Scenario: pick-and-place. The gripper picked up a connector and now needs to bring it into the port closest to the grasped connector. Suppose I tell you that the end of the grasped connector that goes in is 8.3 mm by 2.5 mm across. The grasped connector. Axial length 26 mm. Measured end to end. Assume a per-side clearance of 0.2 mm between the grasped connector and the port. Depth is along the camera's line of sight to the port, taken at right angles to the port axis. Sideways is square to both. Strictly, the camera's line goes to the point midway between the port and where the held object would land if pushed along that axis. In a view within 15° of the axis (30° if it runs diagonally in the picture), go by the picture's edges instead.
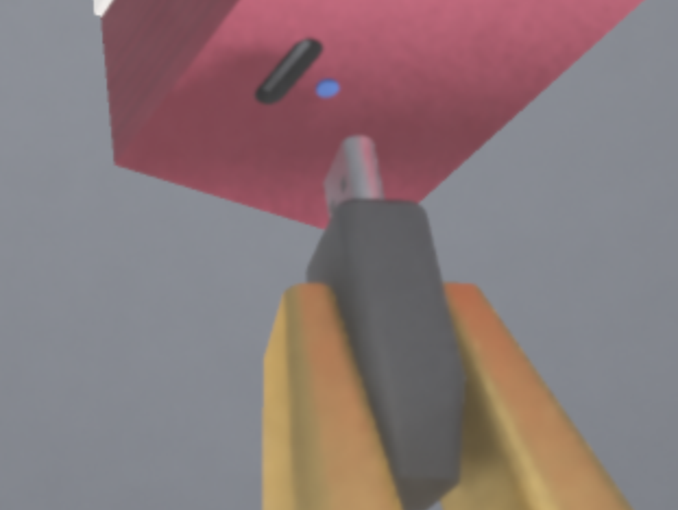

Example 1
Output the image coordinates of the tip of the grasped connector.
(347, 161)
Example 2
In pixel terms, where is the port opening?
(288, 72)
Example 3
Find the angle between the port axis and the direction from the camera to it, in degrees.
45.2 degrees
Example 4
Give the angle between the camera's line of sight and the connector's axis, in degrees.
58.6 degrees
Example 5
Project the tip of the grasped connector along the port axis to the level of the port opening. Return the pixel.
(318, 76)
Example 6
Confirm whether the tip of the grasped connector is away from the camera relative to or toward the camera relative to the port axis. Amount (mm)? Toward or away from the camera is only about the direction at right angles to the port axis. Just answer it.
away, 1.5 mm
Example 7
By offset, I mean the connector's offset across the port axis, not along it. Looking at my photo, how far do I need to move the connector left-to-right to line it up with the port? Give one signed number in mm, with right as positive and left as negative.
-2.4 mm
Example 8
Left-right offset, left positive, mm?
-2.4 mm
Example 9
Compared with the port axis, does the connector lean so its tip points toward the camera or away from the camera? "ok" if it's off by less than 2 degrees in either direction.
toward
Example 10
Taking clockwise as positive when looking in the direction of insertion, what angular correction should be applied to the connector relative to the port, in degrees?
24.5°
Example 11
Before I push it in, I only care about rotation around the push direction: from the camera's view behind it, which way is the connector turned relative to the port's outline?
Counterclockwise
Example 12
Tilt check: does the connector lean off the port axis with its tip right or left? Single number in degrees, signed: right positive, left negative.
7.1
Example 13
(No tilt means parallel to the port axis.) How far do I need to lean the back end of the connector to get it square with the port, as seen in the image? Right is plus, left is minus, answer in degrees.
7.1°
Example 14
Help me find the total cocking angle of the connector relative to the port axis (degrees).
10.3 degrees
